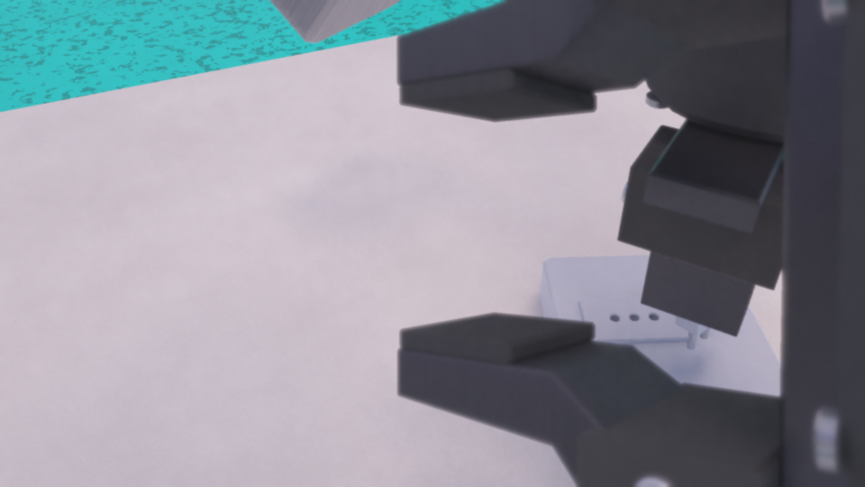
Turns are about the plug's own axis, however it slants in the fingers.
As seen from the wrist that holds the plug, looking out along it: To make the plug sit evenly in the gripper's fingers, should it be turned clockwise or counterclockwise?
counterclockwise
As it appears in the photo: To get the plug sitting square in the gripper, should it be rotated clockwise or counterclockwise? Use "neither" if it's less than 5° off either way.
counterclockwise
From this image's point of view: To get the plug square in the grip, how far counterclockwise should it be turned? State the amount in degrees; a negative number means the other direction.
22
